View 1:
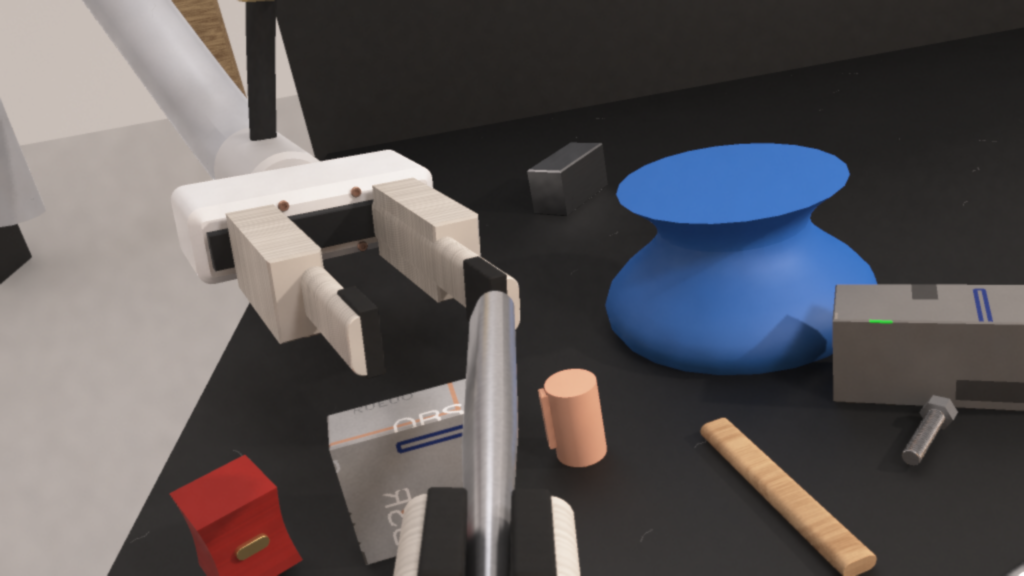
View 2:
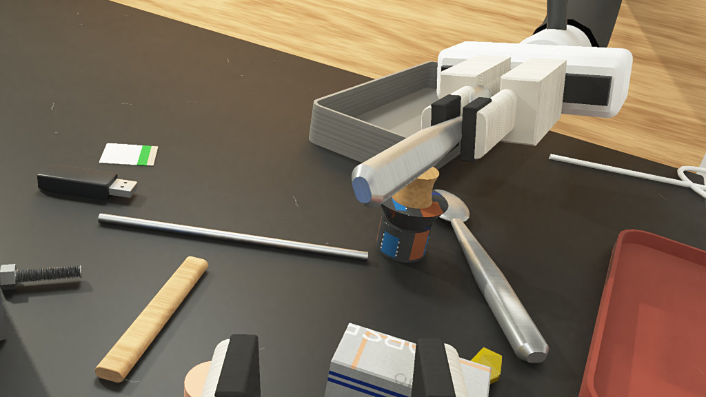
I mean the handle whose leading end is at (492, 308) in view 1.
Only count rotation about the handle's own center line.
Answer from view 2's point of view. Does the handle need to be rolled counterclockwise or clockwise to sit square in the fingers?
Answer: clockwise
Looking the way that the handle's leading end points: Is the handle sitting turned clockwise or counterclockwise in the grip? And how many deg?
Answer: 20.3° clockwise
